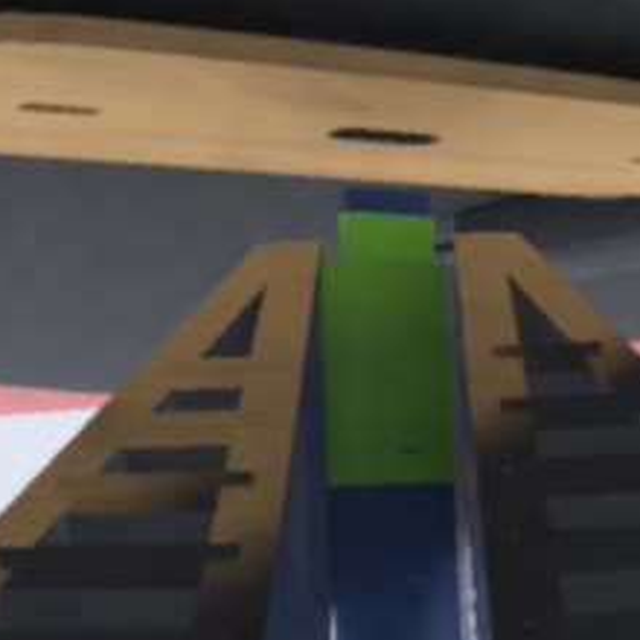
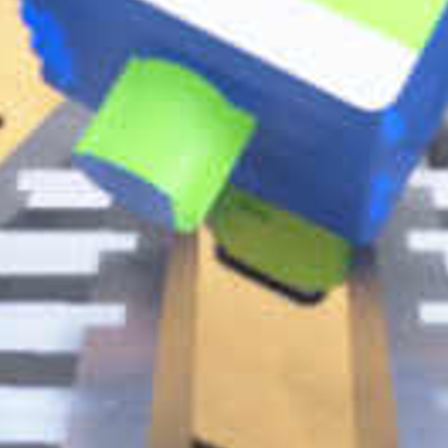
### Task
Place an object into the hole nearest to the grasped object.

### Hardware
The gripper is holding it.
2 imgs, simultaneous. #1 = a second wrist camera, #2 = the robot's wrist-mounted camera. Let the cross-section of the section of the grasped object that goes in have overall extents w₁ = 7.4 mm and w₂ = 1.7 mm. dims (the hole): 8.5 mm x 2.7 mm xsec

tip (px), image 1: (385, 191)
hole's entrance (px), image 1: (384, 137)
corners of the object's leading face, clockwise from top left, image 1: (335, 190), (344, 185), (434, 192), (424, 197)
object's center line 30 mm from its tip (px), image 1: (403, 605)
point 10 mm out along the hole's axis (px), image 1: (390, 268)
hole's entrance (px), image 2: (271, 266)
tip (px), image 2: (272, 265)
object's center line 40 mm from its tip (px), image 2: (272, 45)
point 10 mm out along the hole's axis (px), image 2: (271, 227)
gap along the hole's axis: 4.4 mm
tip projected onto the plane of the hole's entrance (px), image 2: (272, 281)
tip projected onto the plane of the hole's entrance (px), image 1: (383, 133)
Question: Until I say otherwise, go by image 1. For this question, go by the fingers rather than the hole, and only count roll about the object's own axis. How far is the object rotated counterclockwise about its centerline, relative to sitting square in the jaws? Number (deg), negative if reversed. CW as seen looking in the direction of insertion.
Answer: -28
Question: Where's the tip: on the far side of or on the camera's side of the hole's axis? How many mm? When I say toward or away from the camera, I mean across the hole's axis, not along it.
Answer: camera's side, 1.1 mm
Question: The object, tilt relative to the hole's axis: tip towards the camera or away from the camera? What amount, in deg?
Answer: 0°
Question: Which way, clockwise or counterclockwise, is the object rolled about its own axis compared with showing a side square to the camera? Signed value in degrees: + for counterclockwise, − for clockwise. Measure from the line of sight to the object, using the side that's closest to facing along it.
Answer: -27
